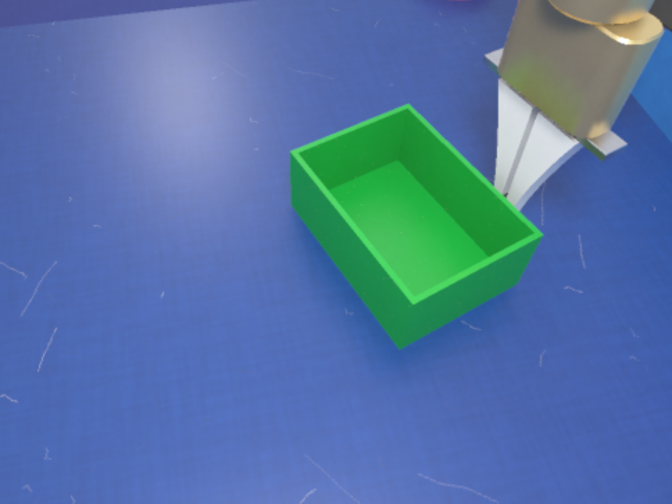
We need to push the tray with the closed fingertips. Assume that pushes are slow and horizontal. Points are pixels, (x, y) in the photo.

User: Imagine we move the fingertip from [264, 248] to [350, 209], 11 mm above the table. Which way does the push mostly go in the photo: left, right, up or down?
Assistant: right

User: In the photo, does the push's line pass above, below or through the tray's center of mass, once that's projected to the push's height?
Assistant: Above it

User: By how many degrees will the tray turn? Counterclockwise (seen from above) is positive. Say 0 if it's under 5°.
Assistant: -15
